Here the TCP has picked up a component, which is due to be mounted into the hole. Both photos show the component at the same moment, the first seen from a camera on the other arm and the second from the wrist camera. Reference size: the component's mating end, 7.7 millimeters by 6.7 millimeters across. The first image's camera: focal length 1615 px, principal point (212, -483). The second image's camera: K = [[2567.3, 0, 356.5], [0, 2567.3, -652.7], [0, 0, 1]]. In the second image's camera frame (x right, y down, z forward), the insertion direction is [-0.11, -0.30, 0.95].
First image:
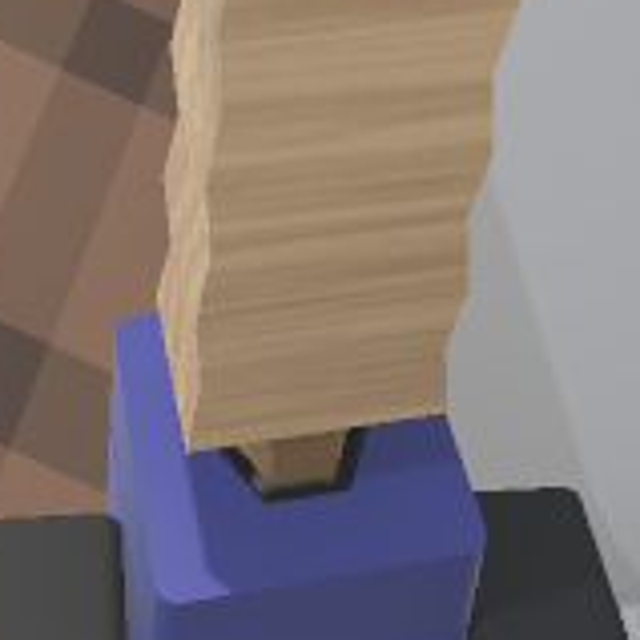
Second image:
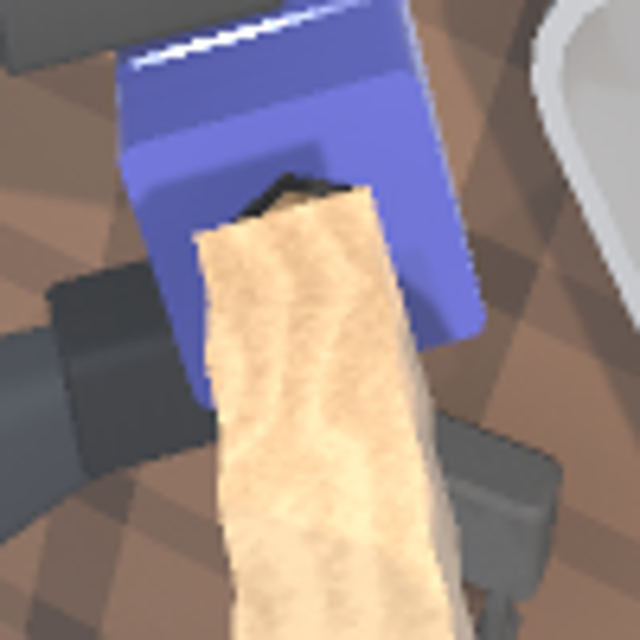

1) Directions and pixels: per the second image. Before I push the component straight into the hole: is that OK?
Yes. It's lined up and straight, so push it straight in.

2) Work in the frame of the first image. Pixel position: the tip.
(288, 427)

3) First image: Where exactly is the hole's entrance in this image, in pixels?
(290, 427)

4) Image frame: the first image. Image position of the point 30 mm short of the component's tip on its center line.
(333, 42)

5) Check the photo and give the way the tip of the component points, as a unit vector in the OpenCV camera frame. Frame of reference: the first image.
[-0.06, 0.90, 0.43]

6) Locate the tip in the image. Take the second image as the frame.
(303, 243)

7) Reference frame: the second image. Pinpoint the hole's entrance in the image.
(306, 243)

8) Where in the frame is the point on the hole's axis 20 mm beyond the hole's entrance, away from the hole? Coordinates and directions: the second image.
(343, 495)

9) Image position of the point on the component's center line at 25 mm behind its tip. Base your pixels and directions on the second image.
(352, 571)

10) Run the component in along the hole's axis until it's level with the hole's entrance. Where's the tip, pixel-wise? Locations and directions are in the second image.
(303, 241)

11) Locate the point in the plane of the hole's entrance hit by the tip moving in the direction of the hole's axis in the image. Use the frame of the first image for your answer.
(288, 429)

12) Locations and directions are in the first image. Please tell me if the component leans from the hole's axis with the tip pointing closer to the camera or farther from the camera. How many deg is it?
0°
